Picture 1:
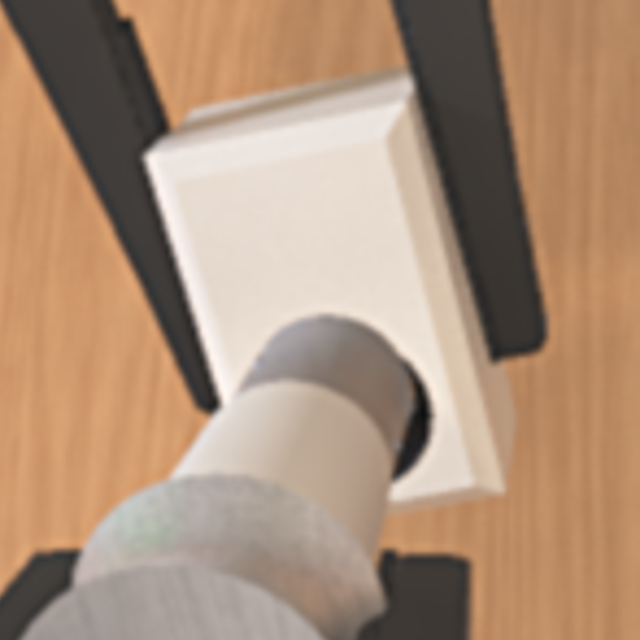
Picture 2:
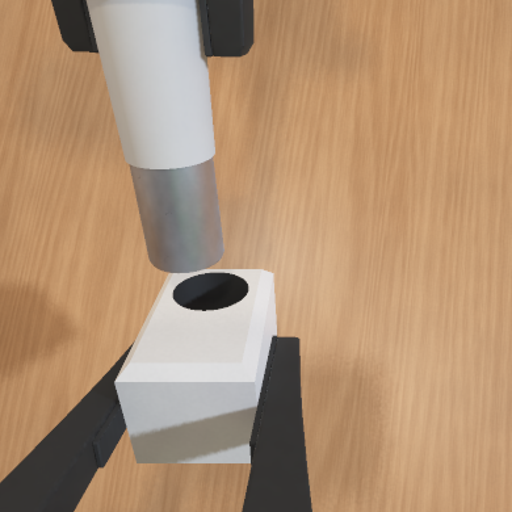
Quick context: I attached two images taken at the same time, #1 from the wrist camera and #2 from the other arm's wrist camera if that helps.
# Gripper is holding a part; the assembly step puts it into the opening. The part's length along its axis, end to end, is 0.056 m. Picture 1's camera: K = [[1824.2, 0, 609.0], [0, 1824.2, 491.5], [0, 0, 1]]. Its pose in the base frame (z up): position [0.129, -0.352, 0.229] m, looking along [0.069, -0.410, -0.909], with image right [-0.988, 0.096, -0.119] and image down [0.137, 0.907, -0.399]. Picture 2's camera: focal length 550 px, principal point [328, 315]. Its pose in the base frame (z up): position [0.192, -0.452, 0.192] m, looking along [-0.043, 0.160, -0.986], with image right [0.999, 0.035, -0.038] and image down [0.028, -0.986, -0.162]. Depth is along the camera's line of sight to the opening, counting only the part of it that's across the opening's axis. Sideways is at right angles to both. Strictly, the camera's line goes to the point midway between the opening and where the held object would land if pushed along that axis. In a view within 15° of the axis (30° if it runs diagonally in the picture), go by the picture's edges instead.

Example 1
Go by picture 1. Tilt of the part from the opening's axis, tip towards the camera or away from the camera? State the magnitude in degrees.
Away, 1°
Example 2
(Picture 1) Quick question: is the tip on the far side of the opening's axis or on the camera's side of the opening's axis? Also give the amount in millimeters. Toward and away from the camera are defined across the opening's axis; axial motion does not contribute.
Camera's side, 6.4 mm
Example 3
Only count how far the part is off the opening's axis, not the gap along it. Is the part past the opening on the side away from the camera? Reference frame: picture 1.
No
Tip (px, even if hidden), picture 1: [332, 388]
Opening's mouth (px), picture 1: [349, 415]
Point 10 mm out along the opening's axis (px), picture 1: [333, 456]
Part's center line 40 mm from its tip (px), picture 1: [239, 597]
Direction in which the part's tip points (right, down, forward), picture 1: [0.01, -0.39, 0.92]
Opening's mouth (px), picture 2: [211, 290]
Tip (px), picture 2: [187, 256]
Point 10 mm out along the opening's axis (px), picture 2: [205, 246]
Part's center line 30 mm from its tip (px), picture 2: [159, 83]
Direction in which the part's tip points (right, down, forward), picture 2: [0.00, 0.83, 0.56]
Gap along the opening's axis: 11.2 mm
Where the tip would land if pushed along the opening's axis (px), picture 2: [195, 307]
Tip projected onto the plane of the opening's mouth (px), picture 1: [351, 345]
